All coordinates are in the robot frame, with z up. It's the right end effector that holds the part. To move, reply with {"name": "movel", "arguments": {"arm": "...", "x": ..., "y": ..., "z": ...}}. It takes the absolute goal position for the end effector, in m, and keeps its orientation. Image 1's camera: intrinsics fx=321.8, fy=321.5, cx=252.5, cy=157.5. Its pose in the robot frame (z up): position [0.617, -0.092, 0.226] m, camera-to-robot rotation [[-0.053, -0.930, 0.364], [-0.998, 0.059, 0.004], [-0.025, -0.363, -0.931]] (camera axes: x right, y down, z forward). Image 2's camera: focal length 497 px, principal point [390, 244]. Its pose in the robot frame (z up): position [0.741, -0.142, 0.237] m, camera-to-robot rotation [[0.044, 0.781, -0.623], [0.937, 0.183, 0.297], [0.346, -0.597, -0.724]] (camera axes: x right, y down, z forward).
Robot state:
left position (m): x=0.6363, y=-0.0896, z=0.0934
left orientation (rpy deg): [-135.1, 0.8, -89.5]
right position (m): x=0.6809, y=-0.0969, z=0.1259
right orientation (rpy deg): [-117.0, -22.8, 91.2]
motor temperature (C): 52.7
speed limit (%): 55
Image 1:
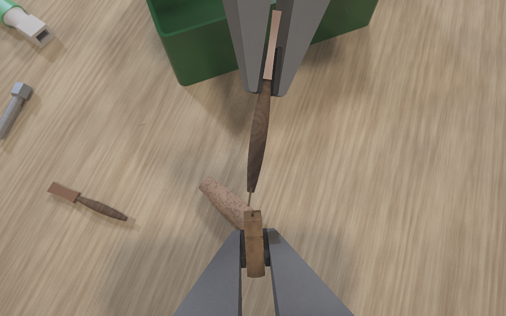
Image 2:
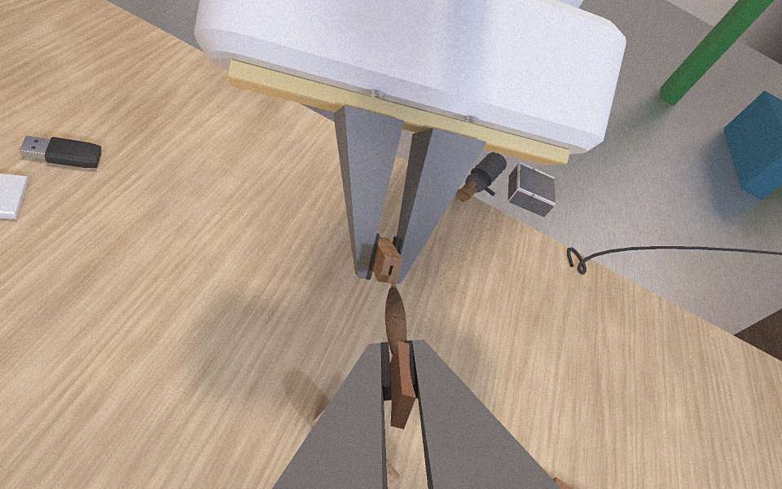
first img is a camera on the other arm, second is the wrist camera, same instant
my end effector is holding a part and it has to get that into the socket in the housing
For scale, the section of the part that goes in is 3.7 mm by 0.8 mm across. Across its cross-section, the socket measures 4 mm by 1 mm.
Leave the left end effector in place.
{"name": "movel", "arguments": {"arm": "left", "x": 0.6363, "y": -0.0896, "z": 0.0934}}
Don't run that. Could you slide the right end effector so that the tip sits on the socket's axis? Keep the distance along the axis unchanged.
{"name": "movel", "arguments": {"arm": "right", "x": 0.6789, "y": -0.0982, "z": 0.1291}}
